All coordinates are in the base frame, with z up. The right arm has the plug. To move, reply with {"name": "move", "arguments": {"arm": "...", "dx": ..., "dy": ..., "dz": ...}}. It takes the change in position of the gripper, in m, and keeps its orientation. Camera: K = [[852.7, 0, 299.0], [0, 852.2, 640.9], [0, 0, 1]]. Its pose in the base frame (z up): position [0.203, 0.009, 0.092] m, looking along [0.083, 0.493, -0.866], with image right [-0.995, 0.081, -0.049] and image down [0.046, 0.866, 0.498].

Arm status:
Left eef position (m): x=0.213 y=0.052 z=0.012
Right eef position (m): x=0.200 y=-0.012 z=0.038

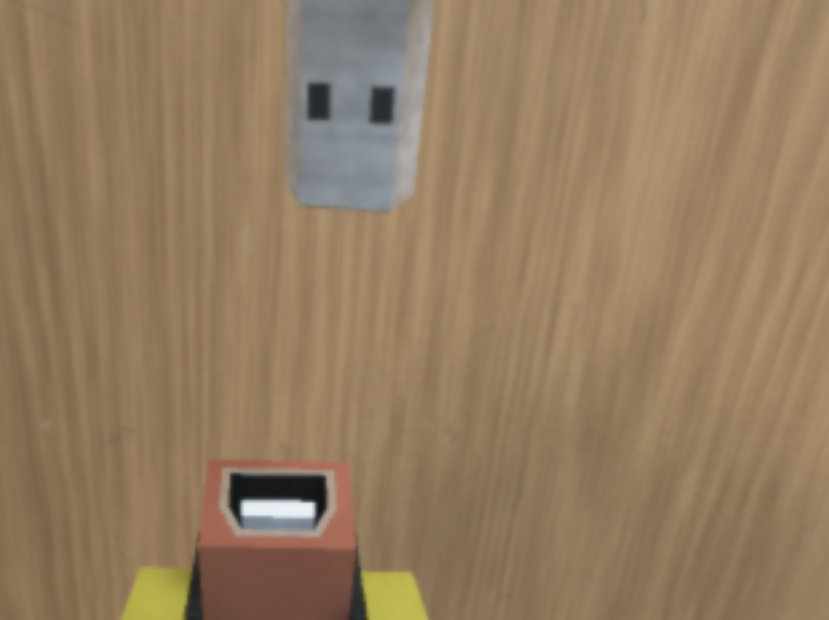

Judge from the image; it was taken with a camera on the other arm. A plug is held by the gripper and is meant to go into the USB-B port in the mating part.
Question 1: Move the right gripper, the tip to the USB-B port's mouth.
{"name": "move", "arguments": {"arm": "right", "dx": 0.008, "dy": 0.024, "dz": -0.010}}
